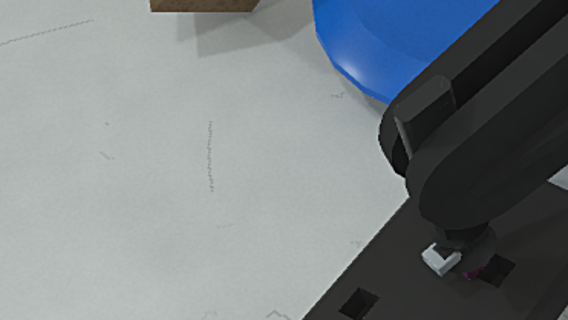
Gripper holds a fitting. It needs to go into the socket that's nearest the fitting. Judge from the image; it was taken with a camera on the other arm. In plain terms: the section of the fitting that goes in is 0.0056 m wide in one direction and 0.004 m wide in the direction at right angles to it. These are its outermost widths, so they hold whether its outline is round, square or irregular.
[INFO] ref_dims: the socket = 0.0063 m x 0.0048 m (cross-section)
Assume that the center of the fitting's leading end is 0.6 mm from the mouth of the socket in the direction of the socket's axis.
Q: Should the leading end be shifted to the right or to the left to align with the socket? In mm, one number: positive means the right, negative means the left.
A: 4.2

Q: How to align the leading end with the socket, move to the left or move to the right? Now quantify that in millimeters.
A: Right, 4.2 mm

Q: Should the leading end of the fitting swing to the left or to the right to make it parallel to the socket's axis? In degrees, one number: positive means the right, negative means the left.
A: -3

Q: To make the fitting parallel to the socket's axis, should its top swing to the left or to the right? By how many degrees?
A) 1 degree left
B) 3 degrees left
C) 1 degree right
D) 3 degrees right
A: D

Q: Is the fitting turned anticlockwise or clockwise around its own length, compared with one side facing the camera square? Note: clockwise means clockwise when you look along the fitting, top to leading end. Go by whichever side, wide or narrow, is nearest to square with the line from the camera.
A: Anticlockwise

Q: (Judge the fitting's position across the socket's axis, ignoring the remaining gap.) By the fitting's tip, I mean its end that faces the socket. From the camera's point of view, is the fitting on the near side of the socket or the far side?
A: The far side.

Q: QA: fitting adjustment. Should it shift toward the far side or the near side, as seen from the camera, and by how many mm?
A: Near side, 1.7 mm

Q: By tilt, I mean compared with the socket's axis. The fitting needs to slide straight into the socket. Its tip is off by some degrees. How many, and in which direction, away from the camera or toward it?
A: 7 degrees, away from the camera.

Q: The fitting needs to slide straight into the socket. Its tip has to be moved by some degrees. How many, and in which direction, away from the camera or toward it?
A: 7 degrees, toward the camera.

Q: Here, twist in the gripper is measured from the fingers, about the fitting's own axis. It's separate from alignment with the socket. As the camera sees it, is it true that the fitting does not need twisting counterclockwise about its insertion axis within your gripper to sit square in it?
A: Yes

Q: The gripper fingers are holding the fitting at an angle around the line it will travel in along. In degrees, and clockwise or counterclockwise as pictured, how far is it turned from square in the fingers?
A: 15 degrees, counterclockwise

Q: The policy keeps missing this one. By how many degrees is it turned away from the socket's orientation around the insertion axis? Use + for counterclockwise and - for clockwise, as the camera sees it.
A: -15°

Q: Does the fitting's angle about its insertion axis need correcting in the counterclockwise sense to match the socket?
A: Yes.

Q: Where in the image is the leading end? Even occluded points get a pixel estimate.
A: (473, 264)

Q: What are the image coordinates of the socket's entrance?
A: (496, 270)

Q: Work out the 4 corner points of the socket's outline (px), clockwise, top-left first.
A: (495, 253), (516, 263), (498, 287), (476, 276)

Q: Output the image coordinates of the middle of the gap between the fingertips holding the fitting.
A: (413, 190)

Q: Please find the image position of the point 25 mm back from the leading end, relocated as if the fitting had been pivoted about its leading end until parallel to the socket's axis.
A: (457, 178)

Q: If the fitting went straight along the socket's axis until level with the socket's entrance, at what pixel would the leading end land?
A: (473, 266)

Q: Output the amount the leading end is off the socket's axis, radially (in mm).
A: 4.5 mm
